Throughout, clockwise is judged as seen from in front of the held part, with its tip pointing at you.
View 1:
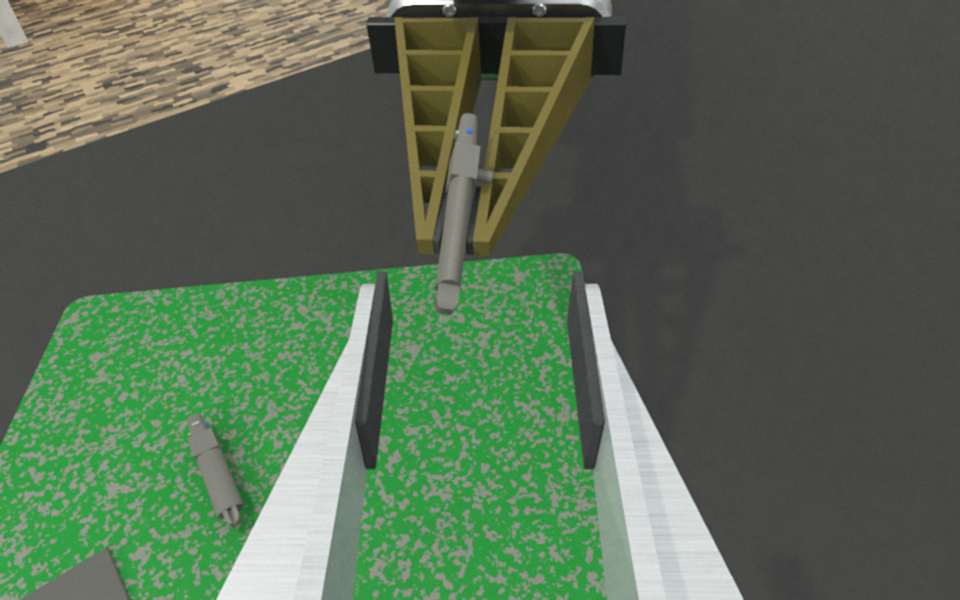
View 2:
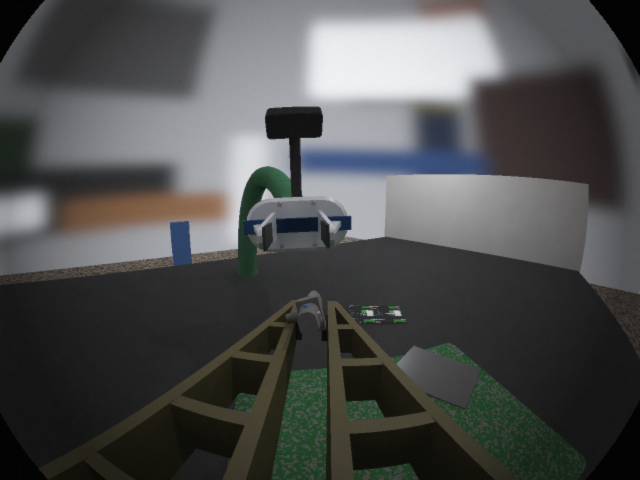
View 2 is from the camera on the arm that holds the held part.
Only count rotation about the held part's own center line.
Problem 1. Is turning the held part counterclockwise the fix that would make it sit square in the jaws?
yes
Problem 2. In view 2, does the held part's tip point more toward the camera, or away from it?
away
